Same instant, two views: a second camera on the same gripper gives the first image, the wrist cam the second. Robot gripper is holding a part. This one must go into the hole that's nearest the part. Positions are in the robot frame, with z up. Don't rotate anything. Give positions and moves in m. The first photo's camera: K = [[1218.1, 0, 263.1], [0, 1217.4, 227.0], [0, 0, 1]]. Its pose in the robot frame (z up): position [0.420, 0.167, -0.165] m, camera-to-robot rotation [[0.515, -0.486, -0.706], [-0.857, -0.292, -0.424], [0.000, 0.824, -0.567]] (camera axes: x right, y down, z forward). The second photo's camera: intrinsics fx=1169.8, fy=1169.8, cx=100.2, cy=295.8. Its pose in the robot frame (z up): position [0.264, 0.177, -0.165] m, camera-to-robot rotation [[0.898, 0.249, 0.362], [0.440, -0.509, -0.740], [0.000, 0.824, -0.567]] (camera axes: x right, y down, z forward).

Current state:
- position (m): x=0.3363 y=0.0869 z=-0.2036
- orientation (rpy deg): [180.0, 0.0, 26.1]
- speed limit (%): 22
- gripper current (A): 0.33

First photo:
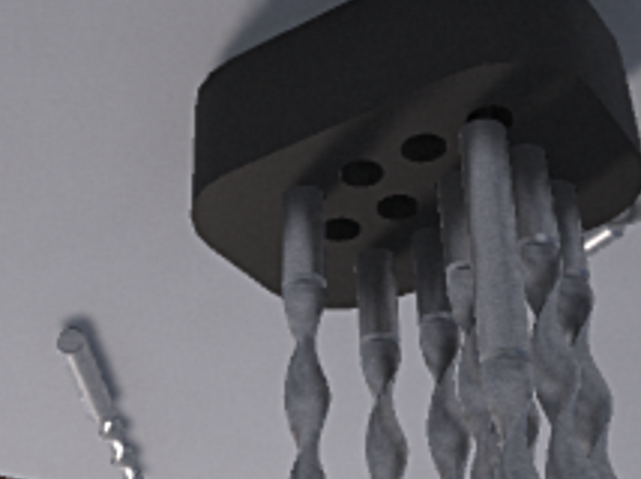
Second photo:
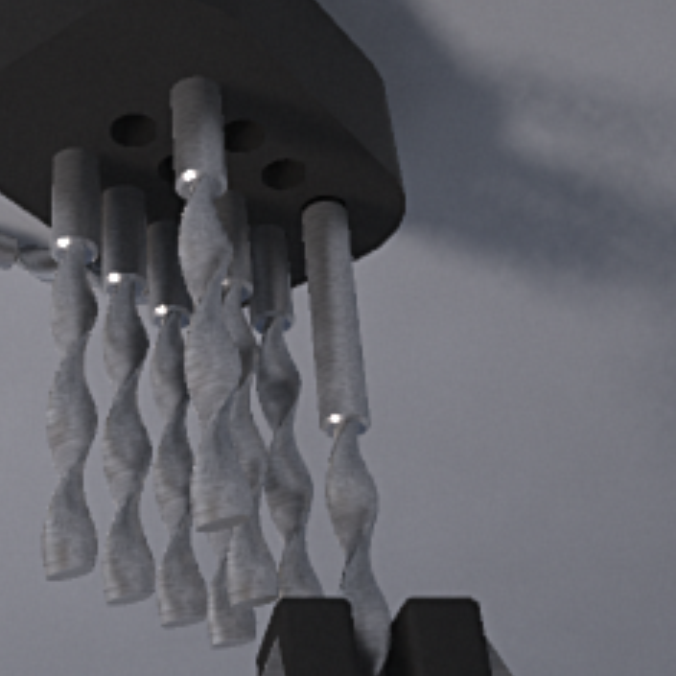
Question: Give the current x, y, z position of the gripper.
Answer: x=0.3363 y=0.0869 z=-0.2036
